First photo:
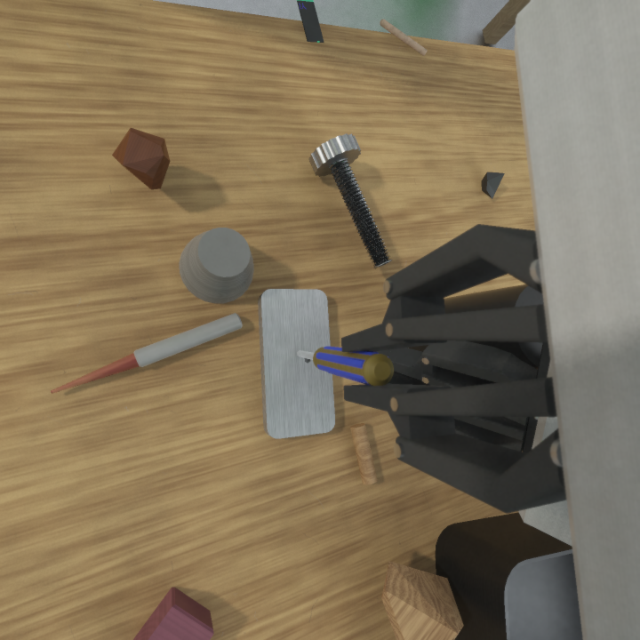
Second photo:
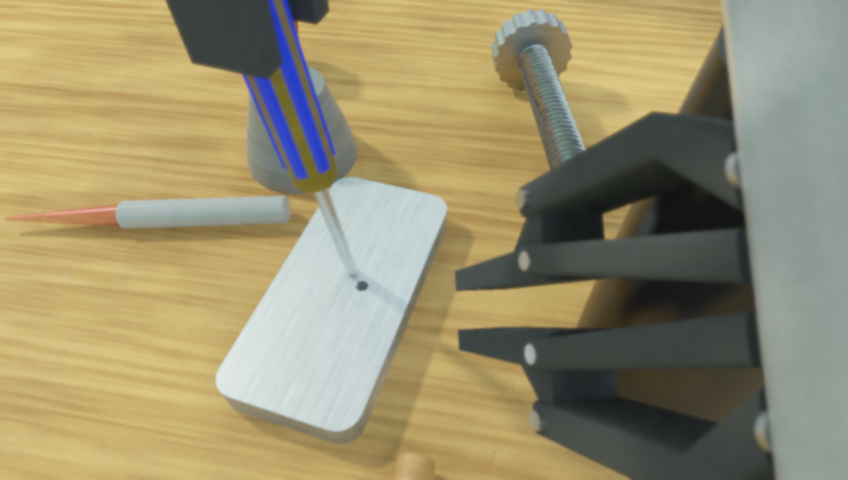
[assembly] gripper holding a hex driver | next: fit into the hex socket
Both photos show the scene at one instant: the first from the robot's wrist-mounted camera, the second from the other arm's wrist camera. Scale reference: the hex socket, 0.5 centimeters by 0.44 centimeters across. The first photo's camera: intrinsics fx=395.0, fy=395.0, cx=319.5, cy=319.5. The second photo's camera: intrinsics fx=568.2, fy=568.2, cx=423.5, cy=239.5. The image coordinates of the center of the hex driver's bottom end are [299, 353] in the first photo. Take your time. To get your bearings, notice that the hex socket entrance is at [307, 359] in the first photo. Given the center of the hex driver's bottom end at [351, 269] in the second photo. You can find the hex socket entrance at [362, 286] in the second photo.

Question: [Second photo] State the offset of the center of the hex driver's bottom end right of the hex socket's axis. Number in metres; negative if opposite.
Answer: -0.0028
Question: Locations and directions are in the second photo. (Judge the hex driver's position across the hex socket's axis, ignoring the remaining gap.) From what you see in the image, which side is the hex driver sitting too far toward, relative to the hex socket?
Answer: The left
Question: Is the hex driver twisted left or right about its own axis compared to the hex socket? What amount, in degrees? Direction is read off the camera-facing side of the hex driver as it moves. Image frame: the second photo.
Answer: Left, 1°
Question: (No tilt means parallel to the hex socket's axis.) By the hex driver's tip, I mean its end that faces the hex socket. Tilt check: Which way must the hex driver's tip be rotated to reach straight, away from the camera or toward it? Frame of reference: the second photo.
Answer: The tip must be rotated 4° toward the camera.
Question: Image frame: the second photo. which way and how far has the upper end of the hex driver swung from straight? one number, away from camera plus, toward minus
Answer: -4°
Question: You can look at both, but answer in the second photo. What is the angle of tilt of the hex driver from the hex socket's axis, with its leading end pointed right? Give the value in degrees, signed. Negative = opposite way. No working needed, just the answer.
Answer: +5
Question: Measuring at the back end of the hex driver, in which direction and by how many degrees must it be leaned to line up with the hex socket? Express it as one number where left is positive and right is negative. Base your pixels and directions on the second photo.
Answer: -5°
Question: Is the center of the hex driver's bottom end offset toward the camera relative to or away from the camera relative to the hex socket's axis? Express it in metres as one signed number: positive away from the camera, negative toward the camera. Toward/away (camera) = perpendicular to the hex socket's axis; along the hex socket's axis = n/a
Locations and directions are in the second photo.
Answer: +0.0070
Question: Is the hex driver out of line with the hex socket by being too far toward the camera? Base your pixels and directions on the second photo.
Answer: No
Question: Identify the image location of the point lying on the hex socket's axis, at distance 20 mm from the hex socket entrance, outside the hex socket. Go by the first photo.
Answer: [317, 358]
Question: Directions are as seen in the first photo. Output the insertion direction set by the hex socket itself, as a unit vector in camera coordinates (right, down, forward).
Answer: [-0.36, 0.13, 0.92]
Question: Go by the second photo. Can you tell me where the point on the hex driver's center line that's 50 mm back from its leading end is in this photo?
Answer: [316, 179]
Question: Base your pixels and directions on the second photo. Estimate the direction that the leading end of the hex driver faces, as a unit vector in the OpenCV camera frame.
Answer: [0.09, 0.57, 0.82]
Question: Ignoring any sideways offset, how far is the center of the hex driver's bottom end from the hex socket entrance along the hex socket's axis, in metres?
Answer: 0.0013 m
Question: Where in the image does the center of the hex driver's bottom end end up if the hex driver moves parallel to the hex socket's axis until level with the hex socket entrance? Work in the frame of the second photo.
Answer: [351, 272]
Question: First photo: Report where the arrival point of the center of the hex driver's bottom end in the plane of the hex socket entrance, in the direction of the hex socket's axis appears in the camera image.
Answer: [299, 353]
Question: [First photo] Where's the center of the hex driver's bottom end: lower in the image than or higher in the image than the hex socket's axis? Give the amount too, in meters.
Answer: Higher, 0.0051 m
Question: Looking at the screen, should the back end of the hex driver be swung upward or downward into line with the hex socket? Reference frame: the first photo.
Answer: upward
